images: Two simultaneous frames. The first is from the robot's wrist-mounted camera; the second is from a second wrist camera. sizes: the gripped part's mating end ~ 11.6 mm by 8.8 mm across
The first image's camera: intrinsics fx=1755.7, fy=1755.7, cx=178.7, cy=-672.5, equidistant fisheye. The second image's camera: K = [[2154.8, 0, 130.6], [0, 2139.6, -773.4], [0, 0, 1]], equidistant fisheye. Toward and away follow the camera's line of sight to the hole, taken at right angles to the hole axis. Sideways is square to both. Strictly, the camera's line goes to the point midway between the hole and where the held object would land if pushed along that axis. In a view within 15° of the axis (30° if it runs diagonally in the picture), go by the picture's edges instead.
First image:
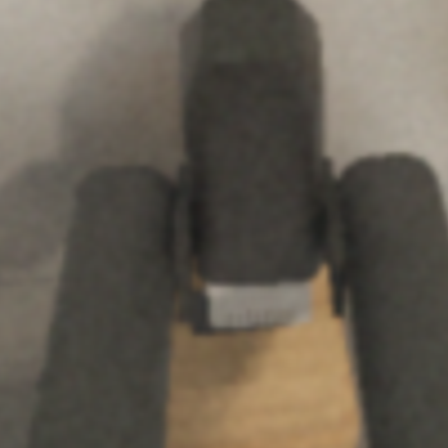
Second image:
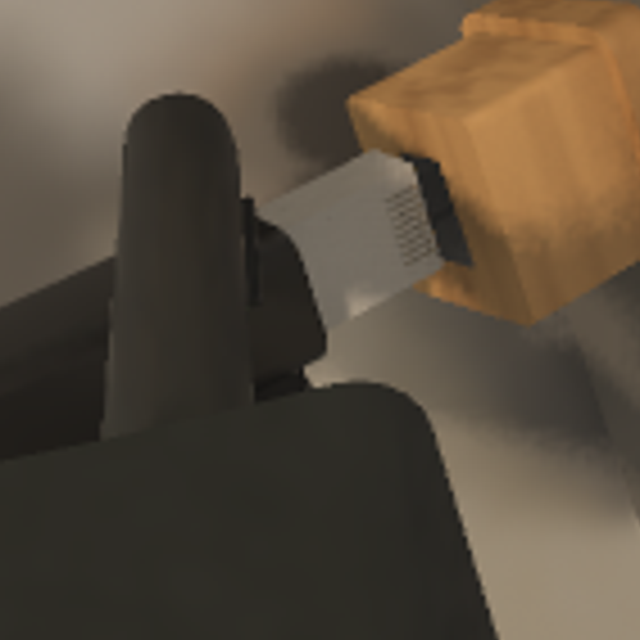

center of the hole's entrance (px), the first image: (239, 307)
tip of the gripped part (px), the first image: (260, 303)
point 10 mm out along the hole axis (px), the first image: (237, 265)
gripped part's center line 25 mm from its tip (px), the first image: (256, 186)
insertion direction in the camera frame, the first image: [0.05, 0.89, 0.45]
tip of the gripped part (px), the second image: (410, 207)
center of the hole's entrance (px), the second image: (437, 210)
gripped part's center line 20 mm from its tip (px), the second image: (230, 300)
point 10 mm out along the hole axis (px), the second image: (352, 256)
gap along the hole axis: 4 mm
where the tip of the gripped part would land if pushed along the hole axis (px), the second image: (440, 191)
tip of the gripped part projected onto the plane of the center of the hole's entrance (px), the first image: (261, 318)
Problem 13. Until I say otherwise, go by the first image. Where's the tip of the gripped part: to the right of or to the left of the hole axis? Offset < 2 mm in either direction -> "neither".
right
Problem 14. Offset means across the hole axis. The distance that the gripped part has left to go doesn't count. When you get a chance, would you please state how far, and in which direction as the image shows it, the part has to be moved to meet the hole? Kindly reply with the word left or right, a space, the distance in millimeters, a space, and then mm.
left 3 mm
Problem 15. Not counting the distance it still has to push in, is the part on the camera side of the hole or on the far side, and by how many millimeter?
On the camera side, 2 mm.
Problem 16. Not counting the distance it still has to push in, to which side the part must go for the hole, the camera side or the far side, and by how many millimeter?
To the far side, 2 mm.
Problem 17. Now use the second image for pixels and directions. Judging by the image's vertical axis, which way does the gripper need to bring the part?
Down
